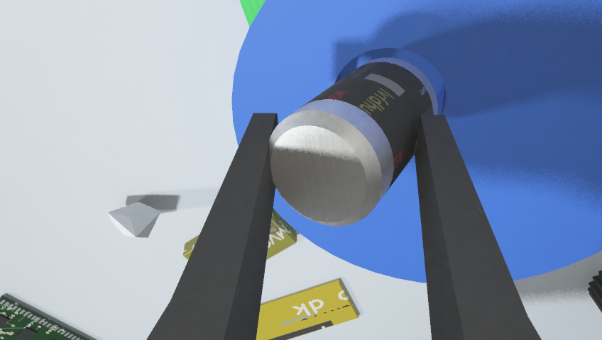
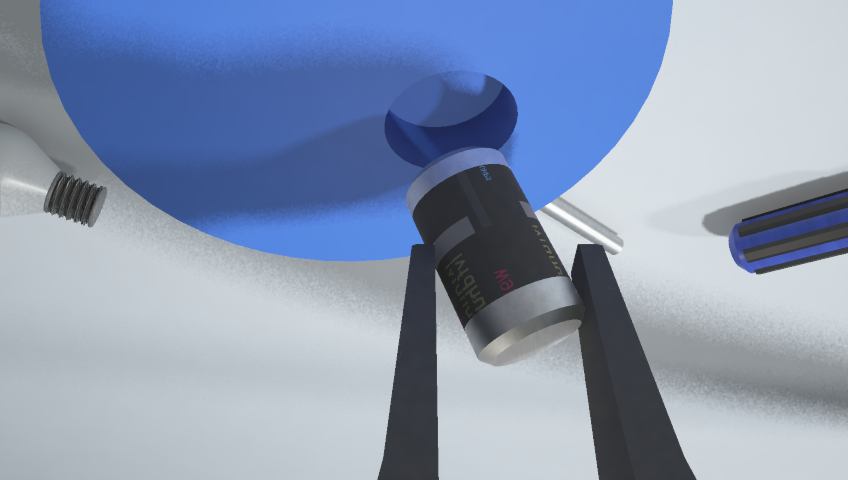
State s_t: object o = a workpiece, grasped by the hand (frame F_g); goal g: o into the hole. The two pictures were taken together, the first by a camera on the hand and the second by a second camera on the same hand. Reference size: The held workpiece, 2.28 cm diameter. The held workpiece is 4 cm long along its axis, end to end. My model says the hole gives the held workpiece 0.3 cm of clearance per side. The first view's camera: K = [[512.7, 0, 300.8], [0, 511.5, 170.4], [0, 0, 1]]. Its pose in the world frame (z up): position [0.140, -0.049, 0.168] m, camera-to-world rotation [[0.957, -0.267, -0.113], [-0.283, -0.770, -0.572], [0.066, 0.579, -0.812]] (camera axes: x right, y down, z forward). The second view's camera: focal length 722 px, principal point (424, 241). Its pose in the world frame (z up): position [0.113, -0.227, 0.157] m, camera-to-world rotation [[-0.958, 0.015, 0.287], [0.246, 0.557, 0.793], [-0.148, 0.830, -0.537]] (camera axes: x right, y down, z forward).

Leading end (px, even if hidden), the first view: (391, 103)
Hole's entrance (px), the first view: (388, 99)
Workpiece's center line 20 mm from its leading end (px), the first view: (360, 133)
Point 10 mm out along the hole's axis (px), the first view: (385, 121)
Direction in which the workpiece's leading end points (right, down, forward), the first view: [0.47, -0.42, 0.78]
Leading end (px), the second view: (451, 174)
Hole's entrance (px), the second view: (451, 123)
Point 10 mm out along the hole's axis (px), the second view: (458, 157)
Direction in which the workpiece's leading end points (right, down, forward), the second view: [-0.39, -0.84, 0.39]
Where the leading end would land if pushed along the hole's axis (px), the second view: (445, 141)
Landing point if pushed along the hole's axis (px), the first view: (394, 82)

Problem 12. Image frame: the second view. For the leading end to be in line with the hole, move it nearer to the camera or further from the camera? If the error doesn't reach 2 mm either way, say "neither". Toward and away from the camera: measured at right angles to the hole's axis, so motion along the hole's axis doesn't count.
Nearer

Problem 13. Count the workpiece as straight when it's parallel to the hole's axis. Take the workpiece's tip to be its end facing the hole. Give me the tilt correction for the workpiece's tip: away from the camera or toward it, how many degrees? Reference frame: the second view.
Away from the camera, 13.9°

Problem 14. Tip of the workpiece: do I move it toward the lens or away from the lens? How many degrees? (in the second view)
Away from the lens, 13.9°

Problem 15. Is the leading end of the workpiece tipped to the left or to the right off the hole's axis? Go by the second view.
Left

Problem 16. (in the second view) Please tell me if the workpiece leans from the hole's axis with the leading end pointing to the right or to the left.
Left
